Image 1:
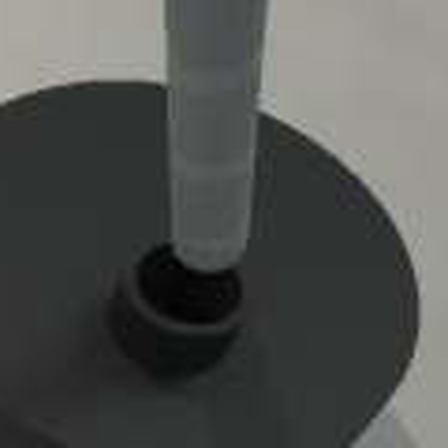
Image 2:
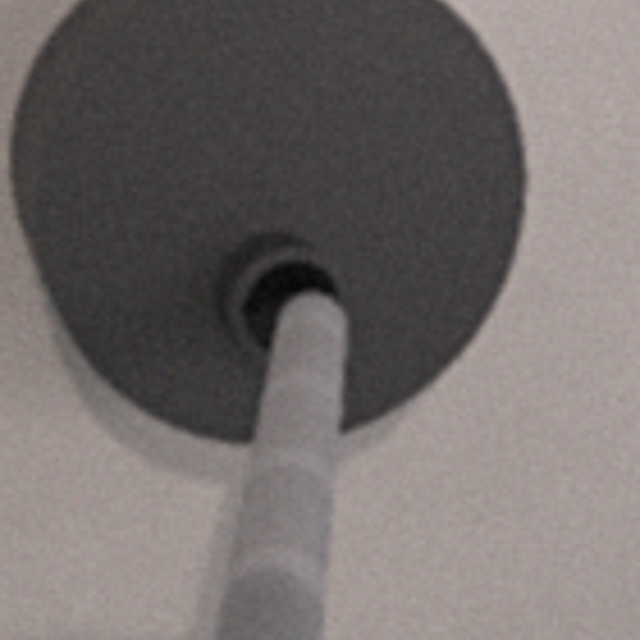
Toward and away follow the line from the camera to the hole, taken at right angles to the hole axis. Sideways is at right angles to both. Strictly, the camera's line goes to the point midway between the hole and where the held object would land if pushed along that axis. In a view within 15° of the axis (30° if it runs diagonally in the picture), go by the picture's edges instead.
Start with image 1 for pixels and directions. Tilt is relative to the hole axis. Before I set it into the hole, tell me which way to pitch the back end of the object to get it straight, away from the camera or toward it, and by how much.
Away from the camera by 19°
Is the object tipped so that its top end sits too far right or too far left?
left
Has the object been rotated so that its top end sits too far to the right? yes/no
no
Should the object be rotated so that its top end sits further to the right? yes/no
yes
